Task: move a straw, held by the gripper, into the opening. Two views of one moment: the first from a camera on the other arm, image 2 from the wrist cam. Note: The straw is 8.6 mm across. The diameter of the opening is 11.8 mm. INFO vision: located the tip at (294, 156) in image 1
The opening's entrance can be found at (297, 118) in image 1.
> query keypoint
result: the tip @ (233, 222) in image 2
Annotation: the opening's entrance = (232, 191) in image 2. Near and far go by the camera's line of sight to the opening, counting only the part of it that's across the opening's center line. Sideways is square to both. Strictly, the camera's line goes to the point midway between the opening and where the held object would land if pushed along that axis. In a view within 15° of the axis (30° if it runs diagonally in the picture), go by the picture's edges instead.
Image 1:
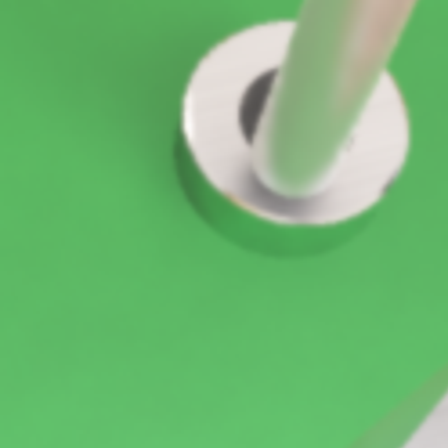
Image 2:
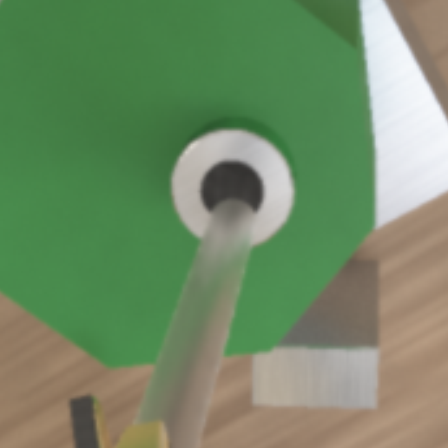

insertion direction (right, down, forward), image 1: [-0.03, 0.46, 0.89]
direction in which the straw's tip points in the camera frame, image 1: [-0.03, 0.49, 0.87]
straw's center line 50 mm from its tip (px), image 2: (203, 317)
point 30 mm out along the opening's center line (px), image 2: (216, 246)
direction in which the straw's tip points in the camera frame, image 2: [0.10, -0.44, 0.89]
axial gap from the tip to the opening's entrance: 2 mm
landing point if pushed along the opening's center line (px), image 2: (234, 218)
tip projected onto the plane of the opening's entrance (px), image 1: (291, 165)
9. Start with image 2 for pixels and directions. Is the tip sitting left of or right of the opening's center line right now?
right
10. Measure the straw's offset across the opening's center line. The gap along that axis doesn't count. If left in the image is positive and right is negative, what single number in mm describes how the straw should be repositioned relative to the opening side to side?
+2 mm
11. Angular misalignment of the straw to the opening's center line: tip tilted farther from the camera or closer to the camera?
farther
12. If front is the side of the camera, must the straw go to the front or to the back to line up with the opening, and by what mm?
To the front, 5 mm.
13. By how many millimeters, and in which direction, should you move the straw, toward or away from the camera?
5 mm toward the camera
